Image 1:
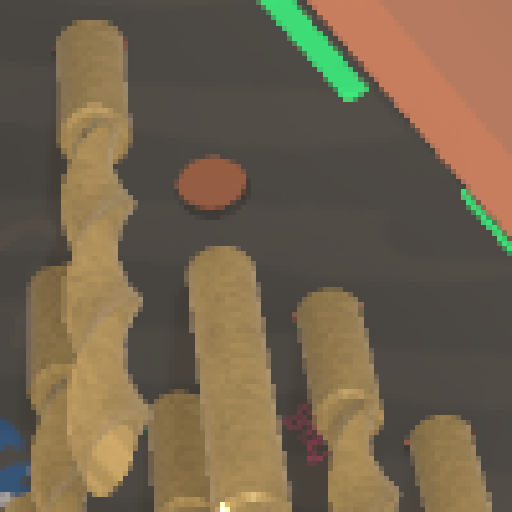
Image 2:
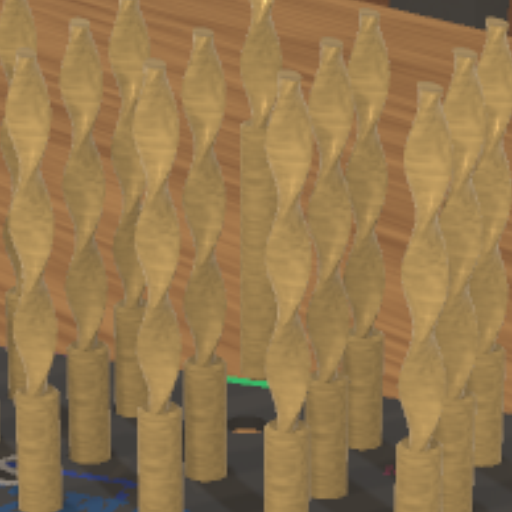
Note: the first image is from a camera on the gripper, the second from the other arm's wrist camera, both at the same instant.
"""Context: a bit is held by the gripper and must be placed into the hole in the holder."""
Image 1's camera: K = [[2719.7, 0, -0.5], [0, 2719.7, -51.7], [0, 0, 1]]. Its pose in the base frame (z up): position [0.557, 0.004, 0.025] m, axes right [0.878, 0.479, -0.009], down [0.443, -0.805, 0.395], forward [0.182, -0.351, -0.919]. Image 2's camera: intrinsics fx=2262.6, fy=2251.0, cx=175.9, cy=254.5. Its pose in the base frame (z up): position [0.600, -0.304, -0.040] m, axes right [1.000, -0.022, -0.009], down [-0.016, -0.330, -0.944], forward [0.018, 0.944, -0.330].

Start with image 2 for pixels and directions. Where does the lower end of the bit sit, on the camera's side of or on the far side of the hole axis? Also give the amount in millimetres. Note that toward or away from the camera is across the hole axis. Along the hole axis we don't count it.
Camera's side, 2.1 mm

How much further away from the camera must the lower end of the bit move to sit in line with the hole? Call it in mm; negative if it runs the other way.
2.1

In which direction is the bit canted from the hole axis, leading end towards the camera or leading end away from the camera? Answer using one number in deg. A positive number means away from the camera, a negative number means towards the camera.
0

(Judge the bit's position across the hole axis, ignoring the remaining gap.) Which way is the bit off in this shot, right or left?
It's off to the right.

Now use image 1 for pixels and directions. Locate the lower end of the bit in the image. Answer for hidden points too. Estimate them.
[220, 272]

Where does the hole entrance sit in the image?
[212, 188]

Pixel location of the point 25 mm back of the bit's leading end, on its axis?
[248, 485]

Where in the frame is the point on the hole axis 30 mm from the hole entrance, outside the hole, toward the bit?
[244, 428]

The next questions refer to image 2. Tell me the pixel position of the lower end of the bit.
[260, 374]

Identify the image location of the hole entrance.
[246, 424]

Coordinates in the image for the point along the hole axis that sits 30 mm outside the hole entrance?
[246, 173]

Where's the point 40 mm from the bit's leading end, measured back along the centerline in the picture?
[261, 26]

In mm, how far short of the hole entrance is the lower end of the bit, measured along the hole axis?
7.0 mm

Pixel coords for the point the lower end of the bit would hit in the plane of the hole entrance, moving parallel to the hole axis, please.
[260, 432]

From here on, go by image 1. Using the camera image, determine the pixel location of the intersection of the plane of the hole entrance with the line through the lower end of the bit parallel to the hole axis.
[214, 221]

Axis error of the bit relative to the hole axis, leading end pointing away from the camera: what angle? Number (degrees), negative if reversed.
0
